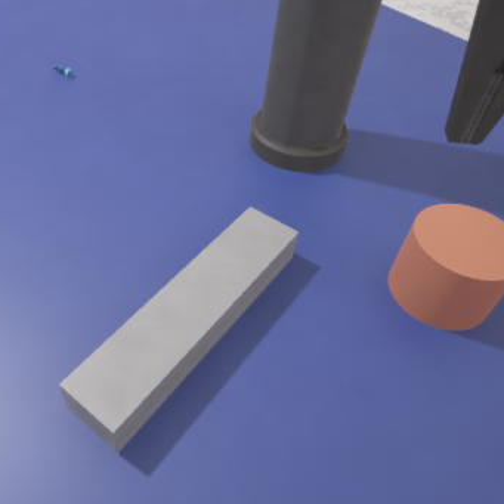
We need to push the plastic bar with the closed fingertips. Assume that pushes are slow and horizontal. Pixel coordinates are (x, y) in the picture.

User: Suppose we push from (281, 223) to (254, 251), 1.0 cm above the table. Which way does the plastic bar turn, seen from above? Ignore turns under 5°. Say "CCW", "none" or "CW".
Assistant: none
